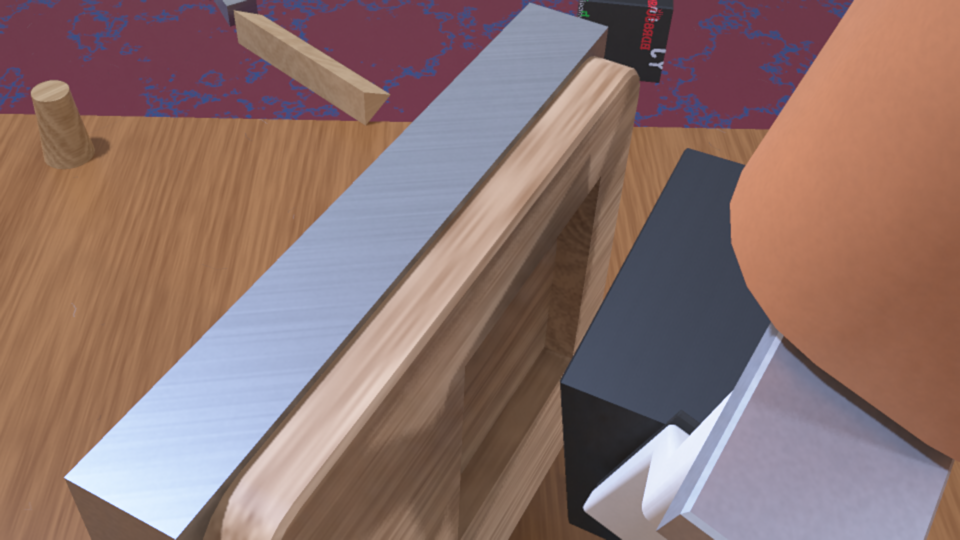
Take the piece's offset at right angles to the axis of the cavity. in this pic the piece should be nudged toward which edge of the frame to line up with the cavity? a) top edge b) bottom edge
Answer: b
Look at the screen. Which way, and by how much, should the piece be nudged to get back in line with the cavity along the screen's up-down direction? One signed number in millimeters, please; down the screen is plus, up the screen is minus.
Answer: +10.4 mm
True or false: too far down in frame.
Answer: False
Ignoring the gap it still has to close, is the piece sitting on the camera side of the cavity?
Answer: Yes
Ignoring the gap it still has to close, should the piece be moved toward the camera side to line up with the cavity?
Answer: No
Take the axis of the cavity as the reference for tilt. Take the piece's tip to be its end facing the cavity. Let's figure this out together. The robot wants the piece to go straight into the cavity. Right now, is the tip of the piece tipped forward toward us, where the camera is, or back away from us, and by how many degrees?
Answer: Back away from us, 2 degrees.
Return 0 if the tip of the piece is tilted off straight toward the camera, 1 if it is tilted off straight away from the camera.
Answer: 1
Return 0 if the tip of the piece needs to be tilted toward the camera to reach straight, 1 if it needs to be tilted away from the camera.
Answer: 0
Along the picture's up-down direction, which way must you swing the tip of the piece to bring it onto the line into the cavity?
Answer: Upward
